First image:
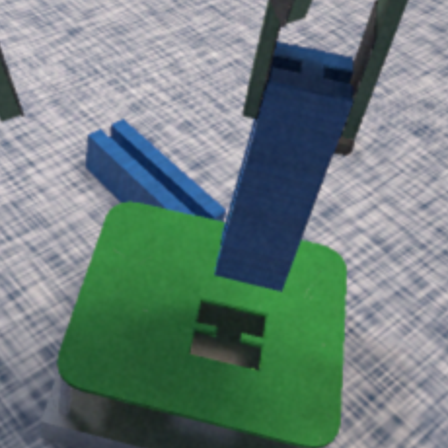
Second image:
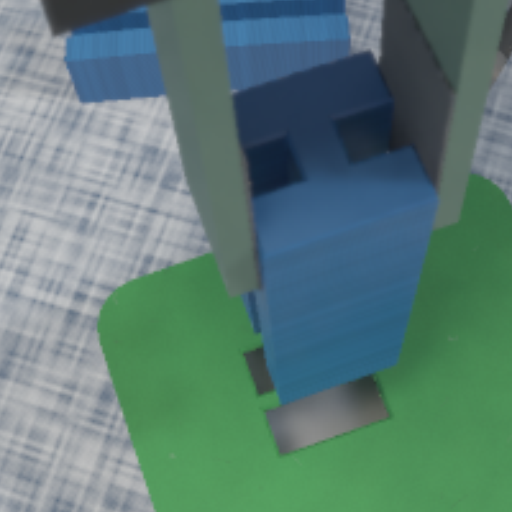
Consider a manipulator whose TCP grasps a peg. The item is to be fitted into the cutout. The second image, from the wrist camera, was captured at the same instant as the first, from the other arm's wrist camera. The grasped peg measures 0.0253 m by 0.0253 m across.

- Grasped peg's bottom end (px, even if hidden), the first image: x=251, y=260
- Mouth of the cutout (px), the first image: x=229, y=333
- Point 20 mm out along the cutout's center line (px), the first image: x=238, y=303
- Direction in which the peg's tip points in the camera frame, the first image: [-0.11, 0.73, 0.67]
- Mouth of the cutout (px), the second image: x=315, y=382
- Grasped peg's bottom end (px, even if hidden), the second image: x=318, y=330
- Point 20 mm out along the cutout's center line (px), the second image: x=315, y=356
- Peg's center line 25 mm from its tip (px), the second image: x=318, y=292
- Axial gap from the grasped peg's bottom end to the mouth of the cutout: 44 mm
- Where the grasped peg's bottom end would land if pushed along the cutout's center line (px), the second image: x=318, y=391
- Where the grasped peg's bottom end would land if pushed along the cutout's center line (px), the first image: x=230, y=328

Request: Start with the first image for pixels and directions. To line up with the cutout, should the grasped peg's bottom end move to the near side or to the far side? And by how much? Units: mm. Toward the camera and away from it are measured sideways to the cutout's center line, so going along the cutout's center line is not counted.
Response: Near side, 2 mm

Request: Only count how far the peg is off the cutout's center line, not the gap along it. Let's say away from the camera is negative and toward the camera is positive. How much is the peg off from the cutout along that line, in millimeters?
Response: -2 mm

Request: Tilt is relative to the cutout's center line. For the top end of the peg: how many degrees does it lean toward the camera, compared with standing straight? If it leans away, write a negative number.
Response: -3.1°
